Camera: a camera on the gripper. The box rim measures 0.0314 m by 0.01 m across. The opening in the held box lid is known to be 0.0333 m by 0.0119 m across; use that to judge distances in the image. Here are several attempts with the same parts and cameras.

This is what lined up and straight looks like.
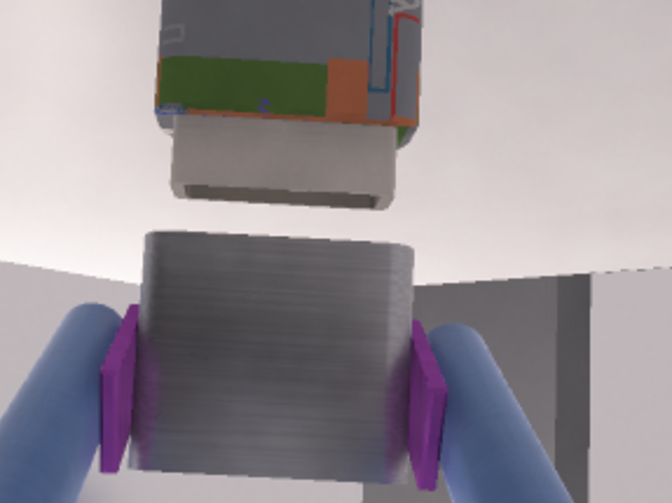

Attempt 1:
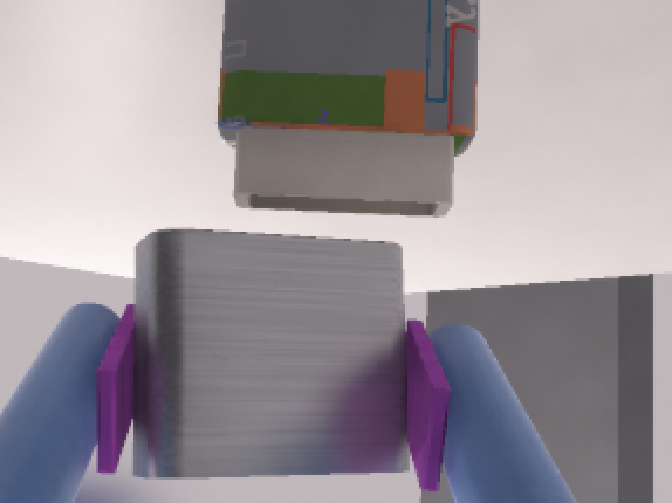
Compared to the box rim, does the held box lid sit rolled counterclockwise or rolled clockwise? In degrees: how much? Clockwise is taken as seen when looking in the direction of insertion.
23 deg clockwise
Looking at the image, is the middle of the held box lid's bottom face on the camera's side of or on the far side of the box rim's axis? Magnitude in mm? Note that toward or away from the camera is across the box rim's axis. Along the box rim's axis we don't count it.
3.6 mm to the camera's side
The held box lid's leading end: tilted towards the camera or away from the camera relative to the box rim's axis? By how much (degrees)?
1 deg away
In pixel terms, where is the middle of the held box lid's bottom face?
x=270, y=245

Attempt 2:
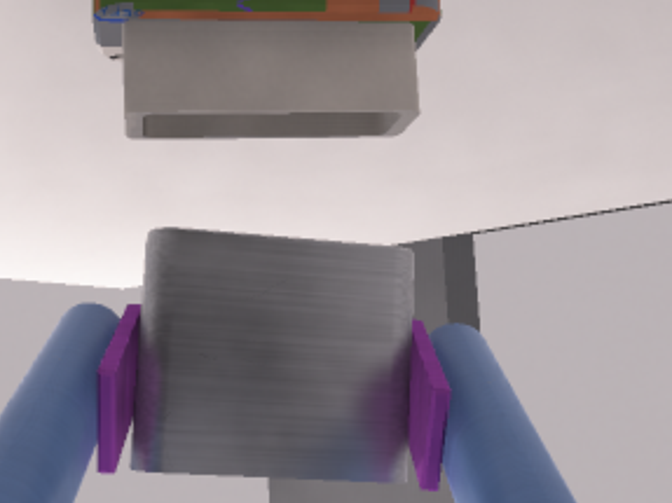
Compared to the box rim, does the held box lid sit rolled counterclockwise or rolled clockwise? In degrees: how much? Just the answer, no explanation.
2 deg clockwise
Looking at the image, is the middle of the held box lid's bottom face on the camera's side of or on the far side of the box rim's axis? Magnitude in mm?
32.3 mm to the far side
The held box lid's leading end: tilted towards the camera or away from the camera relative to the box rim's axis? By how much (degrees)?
1 deg away
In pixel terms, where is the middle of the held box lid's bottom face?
x=279, y=246

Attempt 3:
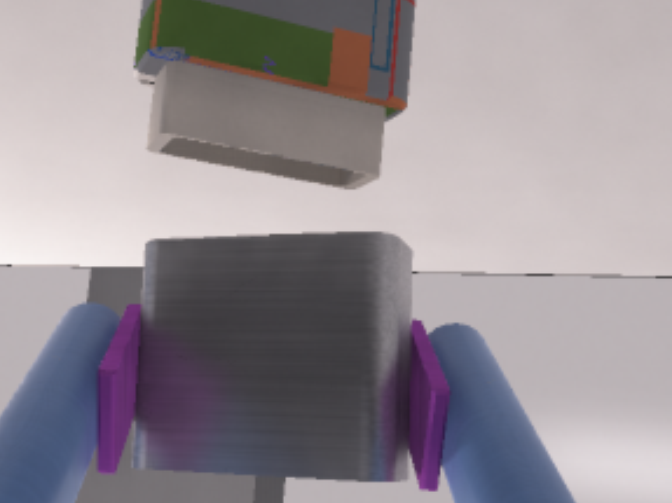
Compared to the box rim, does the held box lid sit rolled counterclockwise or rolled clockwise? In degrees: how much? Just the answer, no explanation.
40 deg counterclockwise
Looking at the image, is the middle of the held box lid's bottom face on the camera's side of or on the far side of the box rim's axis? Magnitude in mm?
6.7 mm to the far side
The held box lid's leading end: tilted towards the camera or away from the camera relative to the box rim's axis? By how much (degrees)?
1 deg away
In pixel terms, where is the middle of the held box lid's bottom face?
x=277, y=246

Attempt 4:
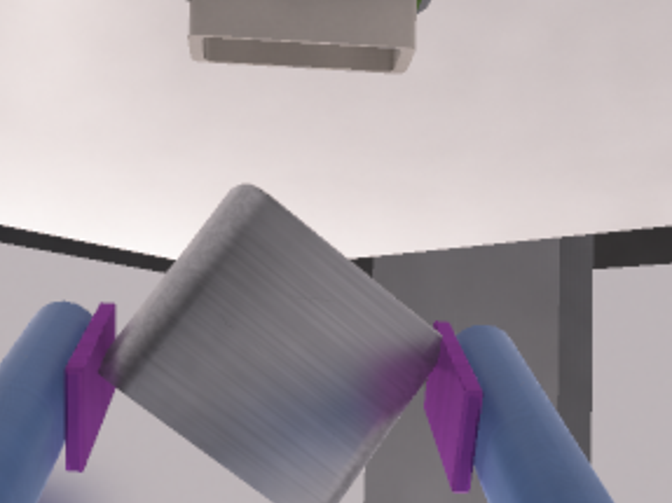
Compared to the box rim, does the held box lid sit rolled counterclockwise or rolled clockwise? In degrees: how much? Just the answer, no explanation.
16 deg clockwise
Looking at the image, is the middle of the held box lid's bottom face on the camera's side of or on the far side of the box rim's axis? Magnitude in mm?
4.9 mm to the far side
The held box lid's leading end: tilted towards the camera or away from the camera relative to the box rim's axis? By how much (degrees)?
3 deg away
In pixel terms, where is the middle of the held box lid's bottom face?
x=339, y=266

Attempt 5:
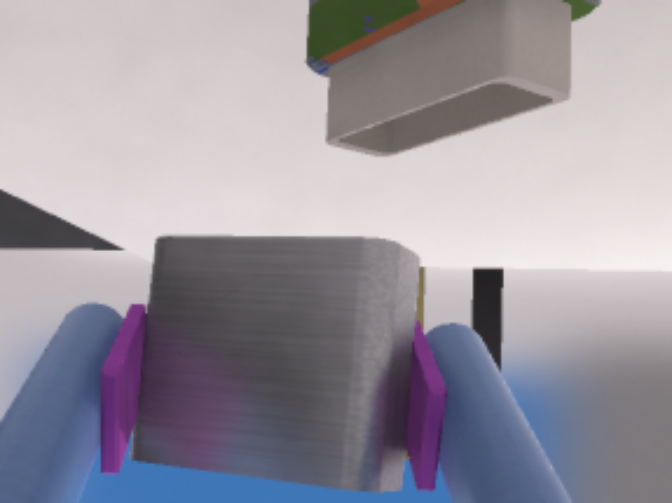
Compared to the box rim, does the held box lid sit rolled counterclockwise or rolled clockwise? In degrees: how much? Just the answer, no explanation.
31 deg clockwise
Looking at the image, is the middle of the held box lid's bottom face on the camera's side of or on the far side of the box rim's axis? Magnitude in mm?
26.3 mm to the far side
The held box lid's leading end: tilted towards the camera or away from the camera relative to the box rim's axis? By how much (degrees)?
0 deg
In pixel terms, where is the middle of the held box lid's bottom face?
x=284, y=247

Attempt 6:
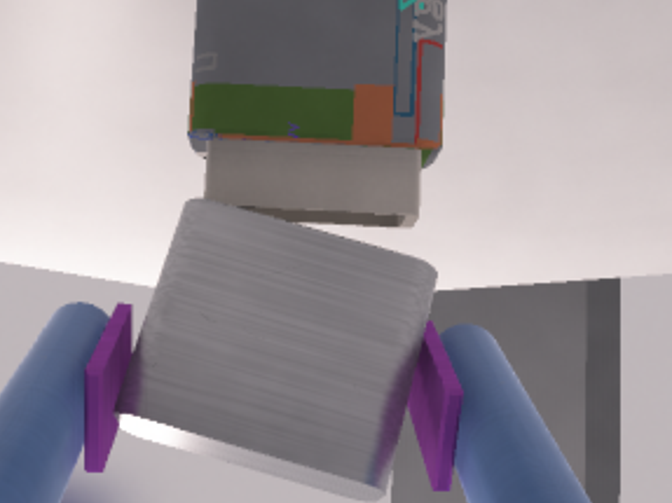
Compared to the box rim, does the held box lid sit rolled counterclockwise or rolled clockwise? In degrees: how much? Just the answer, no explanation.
2 deg clockwise
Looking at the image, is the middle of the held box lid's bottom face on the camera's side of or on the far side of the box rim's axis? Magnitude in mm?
2.6 mm to the camera's side
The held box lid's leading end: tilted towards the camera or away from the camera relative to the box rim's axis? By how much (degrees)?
12 deg away
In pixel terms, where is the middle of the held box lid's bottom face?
x=308, y=248
